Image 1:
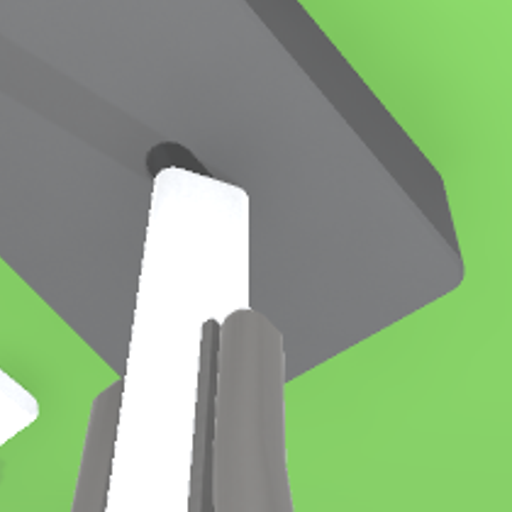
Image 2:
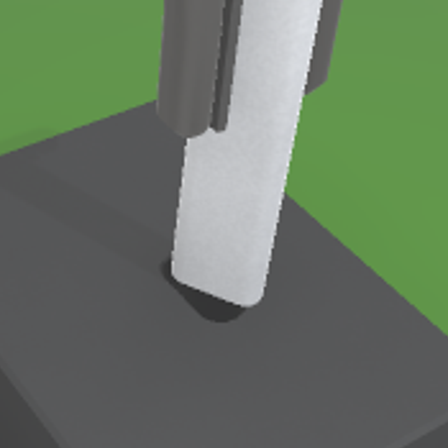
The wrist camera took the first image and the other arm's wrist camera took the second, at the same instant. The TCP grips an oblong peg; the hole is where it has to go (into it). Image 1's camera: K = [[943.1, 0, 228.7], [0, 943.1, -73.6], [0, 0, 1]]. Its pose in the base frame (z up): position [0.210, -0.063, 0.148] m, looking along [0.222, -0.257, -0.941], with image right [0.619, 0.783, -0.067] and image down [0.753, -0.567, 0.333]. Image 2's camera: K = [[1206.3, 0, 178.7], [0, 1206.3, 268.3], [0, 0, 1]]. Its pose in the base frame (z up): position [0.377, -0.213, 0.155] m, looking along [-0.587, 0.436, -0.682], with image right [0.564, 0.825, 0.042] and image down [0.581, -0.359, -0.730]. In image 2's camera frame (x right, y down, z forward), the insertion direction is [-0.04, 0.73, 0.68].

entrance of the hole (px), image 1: (188, 185)
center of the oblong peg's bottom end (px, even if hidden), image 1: (201, 189)
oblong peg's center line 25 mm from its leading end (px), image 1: (193, 307)
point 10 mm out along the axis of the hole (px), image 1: (181, 226)
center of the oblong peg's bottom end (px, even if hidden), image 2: (216, 285)
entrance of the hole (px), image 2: (202, 285)
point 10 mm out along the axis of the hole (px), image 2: (206, 237)
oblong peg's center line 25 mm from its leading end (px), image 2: (236, 161)
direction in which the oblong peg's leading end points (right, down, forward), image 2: [-0.09, 0.71, 0.70]
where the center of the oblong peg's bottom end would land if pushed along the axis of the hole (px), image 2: (215, 287)
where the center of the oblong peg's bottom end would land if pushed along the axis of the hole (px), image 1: (202, 187)

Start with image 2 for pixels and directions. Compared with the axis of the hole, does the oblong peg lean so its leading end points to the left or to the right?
left

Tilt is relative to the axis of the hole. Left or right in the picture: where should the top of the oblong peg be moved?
Left

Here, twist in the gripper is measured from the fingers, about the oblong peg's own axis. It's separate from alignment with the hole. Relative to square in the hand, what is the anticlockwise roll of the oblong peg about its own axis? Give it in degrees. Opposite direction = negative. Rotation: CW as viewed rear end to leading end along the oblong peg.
+31

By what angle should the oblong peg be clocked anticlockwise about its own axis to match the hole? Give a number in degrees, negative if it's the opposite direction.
-31

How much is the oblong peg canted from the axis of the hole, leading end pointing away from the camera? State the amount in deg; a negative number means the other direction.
+1

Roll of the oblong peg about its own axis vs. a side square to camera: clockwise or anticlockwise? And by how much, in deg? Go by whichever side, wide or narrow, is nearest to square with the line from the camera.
17 degrees clockwise
